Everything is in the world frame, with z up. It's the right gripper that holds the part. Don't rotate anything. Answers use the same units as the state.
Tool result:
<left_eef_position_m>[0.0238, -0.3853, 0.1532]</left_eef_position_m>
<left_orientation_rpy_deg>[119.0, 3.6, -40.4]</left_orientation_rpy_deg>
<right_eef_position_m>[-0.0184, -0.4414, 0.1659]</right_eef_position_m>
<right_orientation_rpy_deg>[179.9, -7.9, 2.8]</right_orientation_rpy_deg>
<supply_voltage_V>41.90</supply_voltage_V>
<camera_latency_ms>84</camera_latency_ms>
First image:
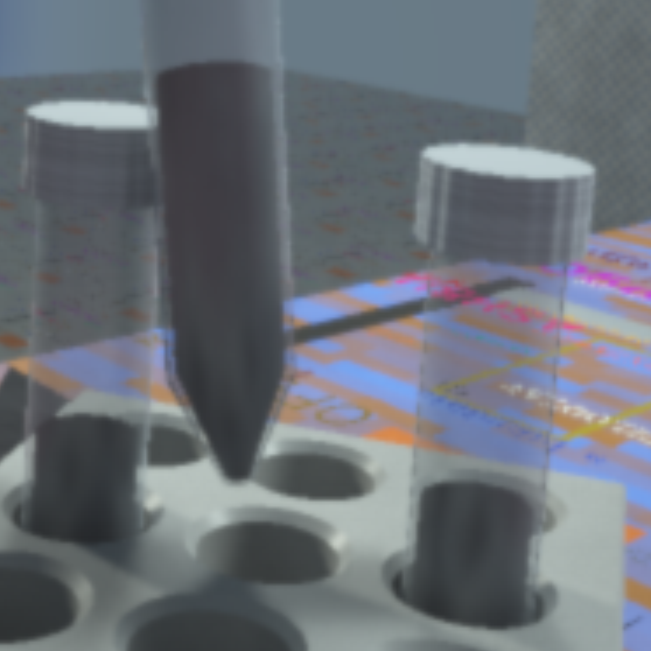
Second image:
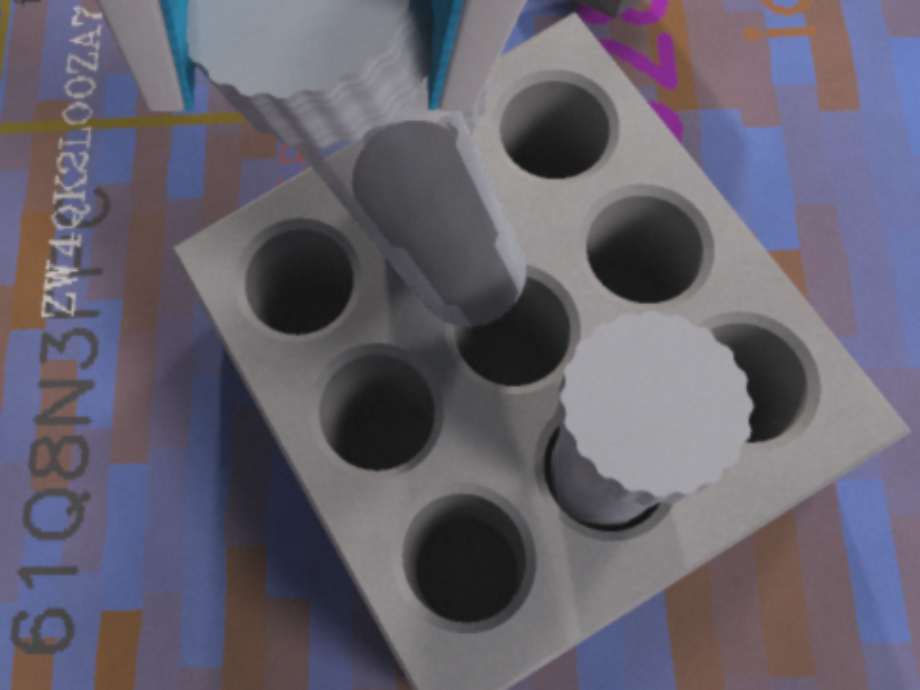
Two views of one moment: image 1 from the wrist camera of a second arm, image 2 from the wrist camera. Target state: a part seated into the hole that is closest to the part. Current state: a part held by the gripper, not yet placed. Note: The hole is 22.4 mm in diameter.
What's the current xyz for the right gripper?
[-0.0184, -0.4414, 0.1659]
